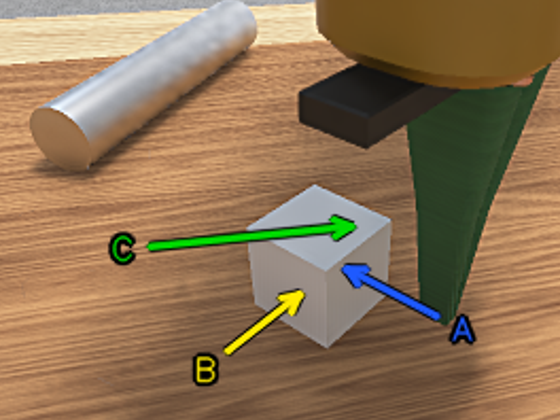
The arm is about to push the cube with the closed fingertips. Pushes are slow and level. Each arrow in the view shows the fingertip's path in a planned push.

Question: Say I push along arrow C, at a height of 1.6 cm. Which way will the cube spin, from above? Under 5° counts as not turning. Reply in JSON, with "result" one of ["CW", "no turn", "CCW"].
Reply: {"result": "CW"}

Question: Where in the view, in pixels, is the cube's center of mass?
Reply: [320, 263]

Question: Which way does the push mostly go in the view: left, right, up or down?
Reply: right
